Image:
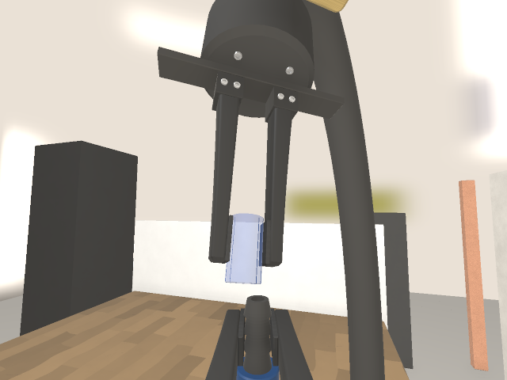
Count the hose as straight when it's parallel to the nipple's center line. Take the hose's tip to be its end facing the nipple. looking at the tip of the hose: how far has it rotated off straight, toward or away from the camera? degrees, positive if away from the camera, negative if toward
-17°
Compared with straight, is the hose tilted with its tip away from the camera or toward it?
It's tilted with its tip toward the camera.
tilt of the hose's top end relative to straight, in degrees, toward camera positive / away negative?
-17°
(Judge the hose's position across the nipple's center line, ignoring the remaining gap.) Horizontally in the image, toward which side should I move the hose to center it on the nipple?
The right.
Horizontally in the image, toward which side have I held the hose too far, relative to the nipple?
The left.
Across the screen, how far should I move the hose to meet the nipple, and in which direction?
7 mm to the right
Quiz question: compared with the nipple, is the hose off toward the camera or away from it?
Away from it
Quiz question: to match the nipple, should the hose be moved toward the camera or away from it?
Toward it
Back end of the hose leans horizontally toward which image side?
Right
